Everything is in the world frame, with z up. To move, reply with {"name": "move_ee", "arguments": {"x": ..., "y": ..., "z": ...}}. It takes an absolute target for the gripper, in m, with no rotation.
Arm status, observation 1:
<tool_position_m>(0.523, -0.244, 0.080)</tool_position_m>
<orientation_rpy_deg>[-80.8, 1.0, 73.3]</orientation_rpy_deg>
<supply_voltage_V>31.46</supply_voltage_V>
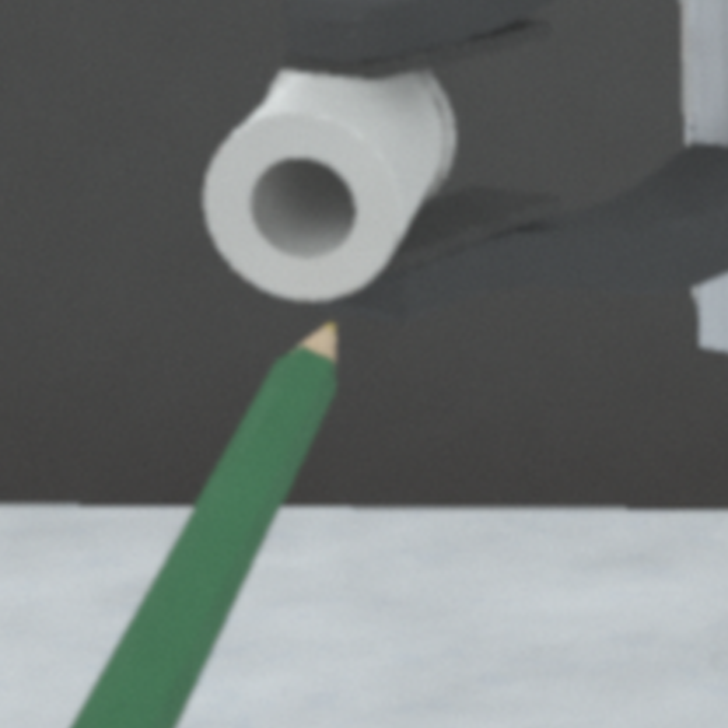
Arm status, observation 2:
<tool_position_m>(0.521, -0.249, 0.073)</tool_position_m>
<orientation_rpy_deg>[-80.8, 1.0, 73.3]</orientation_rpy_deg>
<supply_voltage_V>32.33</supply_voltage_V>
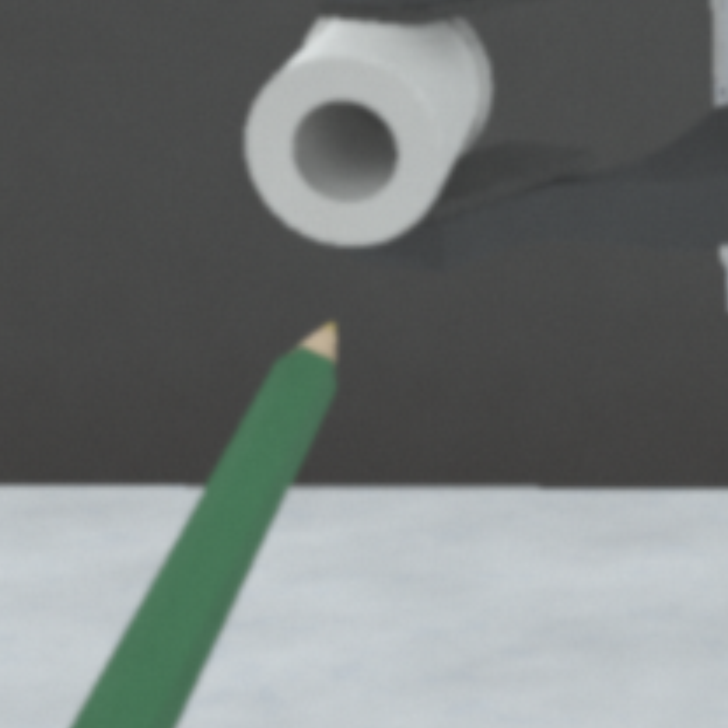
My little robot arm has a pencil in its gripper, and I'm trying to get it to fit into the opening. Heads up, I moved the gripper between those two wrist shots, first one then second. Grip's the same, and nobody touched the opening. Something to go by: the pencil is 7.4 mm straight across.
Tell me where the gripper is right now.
(0.521, -0.249, 0.073)
